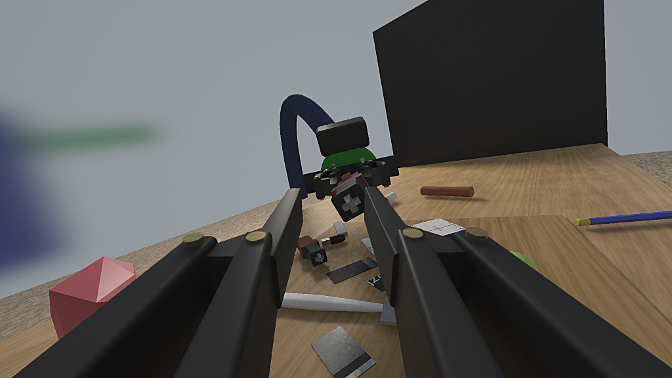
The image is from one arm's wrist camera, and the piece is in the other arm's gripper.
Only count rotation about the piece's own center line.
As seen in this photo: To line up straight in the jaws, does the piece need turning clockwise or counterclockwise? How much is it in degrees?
19° clockwise
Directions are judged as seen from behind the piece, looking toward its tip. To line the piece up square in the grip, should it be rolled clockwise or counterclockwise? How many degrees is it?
19° counterclockwise
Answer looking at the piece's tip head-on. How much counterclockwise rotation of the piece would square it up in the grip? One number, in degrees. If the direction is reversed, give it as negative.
-19
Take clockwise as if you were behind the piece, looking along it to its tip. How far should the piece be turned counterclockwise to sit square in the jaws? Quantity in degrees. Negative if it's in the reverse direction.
19
